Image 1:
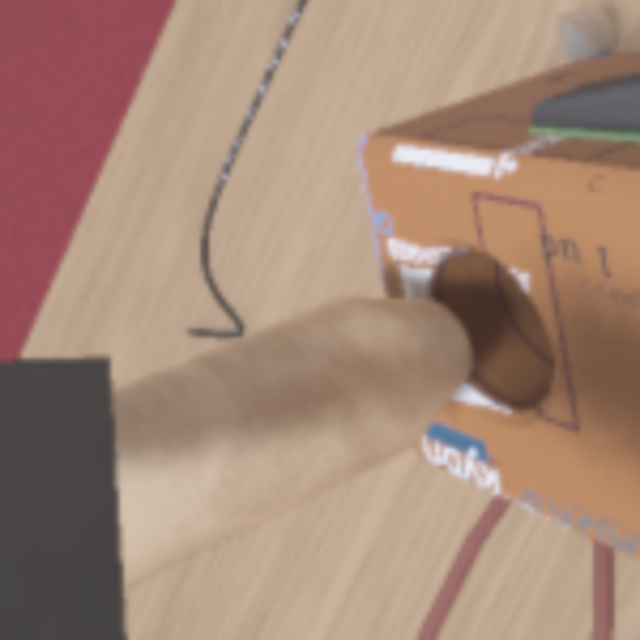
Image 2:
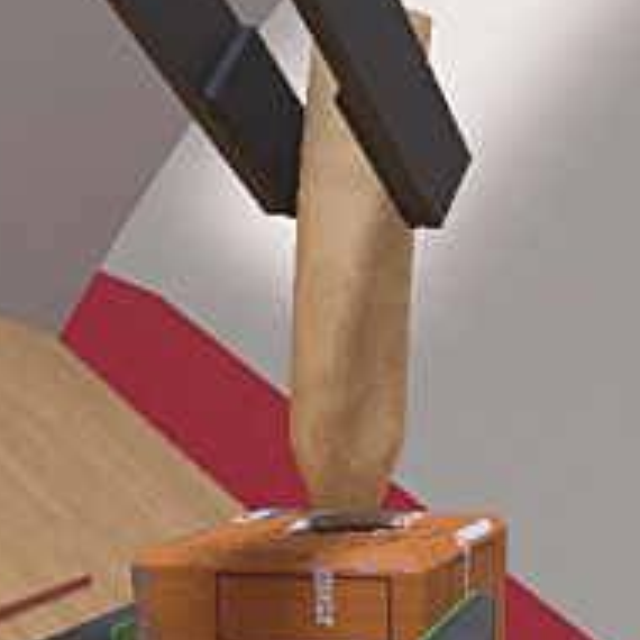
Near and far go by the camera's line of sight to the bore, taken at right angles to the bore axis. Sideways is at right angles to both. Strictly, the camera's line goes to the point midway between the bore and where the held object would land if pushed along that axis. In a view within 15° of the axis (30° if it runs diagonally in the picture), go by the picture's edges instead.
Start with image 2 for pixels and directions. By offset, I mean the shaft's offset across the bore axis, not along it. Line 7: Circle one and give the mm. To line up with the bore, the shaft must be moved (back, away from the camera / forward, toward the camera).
Forward, toward the camera, 6 mm
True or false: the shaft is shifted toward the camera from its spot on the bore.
False
